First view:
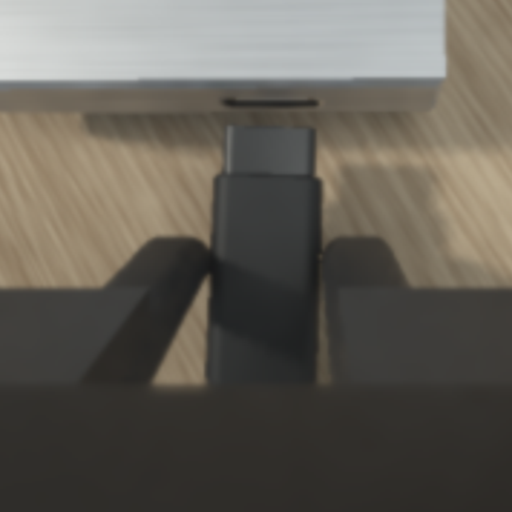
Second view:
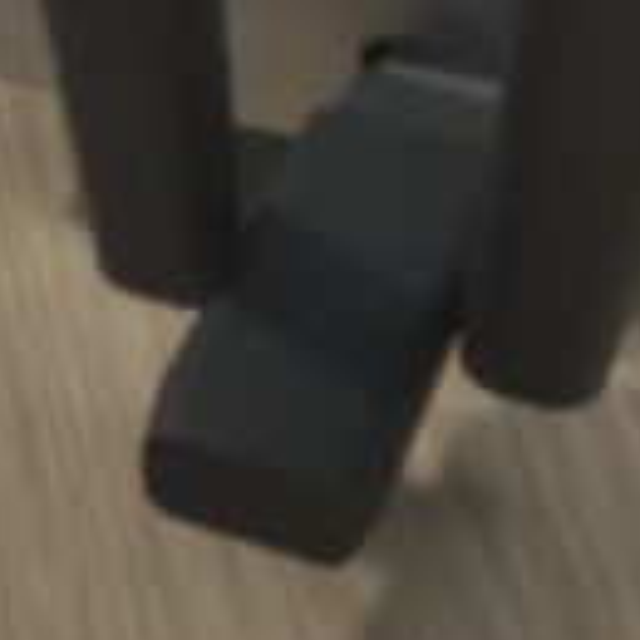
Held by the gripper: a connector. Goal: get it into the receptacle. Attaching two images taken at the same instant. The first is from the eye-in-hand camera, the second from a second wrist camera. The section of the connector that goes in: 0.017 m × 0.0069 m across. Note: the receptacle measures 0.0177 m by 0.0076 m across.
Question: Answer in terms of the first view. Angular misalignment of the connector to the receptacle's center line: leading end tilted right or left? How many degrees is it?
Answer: Right, 1°
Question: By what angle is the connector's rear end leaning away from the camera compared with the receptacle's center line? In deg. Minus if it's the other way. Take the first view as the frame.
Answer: 2
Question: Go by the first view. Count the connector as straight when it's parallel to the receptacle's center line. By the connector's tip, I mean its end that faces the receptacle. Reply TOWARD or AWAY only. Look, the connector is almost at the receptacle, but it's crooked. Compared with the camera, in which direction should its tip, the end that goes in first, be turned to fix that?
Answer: AWAY
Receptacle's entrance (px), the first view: [271, 102]
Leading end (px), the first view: [270, 128]
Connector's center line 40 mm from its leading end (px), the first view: [262, 348]
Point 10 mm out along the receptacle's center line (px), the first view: [270, 155]
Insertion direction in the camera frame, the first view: [0.01, -0.99, 0.16]
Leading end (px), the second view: [433, 117]
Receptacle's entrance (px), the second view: [446, 88]
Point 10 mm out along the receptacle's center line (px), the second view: [418, 148]
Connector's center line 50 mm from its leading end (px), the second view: [249, 499]
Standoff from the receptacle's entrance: 5 mm
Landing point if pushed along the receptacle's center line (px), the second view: [446, 88]
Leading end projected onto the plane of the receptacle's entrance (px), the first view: [271, 102]
